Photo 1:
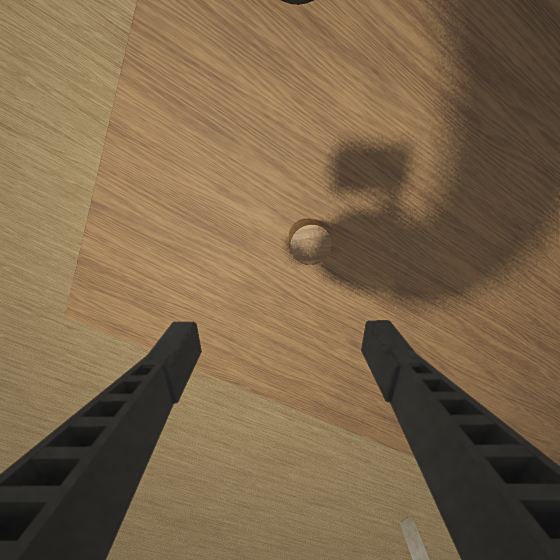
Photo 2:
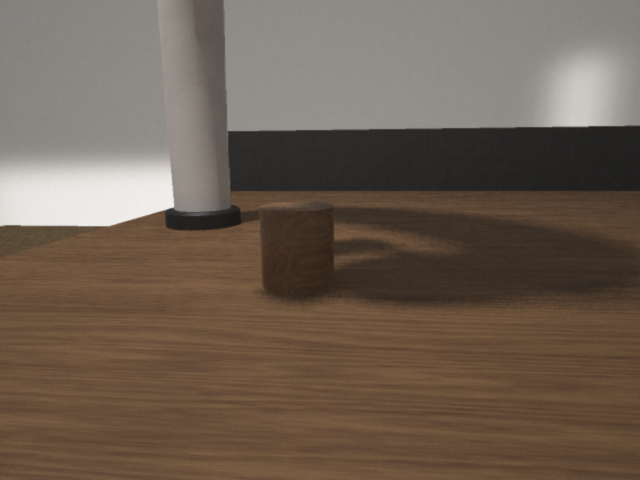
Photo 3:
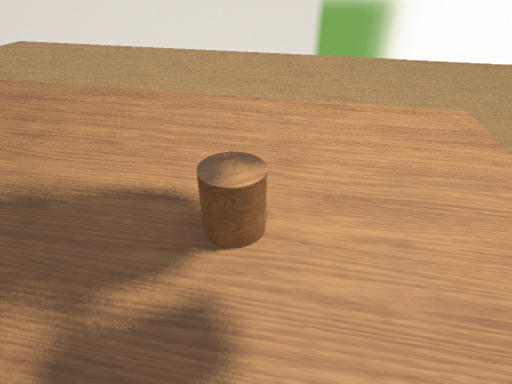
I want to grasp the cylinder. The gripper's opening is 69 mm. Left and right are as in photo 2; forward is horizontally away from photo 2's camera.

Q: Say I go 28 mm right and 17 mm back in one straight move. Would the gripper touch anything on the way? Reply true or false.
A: false
